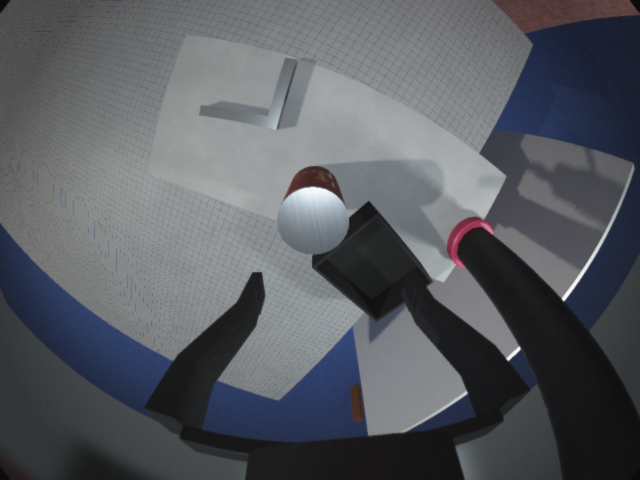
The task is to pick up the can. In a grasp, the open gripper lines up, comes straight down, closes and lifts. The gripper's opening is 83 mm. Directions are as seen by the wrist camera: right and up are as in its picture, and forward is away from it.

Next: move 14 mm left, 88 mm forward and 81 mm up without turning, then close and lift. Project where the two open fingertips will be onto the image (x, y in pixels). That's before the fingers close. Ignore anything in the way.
(271, 182) and (357, 182)

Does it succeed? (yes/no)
no

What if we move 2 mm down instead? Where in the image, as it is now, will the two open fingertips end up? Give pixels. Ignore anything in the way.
(264, 287) and (403, 285)

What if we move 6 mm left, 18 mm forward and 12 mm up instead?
(261, 260) and (387, 260)
